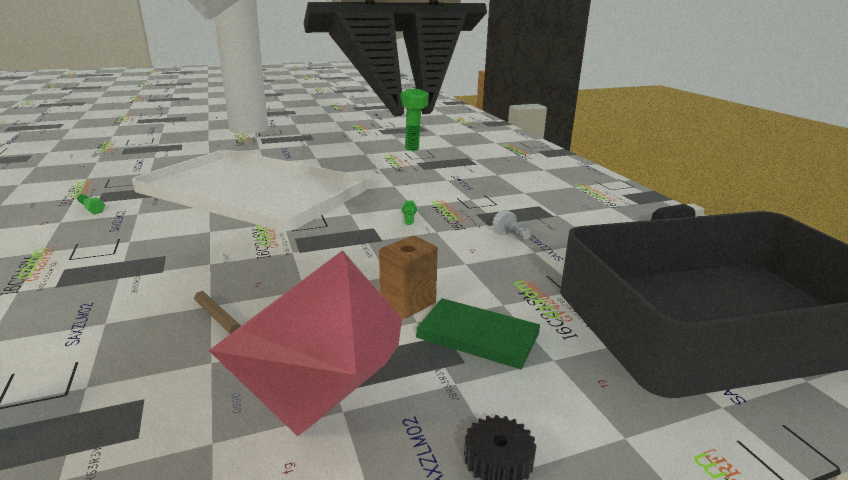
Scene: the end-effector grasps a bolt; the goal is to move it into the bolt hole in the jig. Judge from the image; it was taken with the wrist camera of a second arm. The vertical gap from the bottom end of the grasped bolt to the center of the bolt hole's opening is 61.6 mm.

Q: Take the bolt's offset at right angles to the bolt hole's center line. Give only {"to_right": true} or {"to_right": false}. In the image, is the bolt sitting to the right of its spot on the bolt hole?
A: {"to_right": true}

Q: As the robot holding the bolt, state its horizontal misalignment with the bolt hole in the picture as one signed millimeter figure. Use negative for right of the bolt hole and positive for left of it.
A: -1.7 mm
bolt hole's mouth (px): (408, 247)
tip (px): (411, 148)
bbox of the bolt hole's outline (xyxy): [400, 244, 416, 251]
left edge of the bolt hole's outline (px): (400, 247)
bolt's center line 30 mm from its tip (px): (414, 93)
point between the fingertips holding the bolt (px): (413, 113)
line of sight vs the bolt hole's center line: 63°
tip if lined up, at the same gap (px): (408, 147)
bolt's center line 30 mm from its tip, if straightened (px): (412, 92)
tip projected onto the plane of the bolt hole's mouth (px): (411, 250)
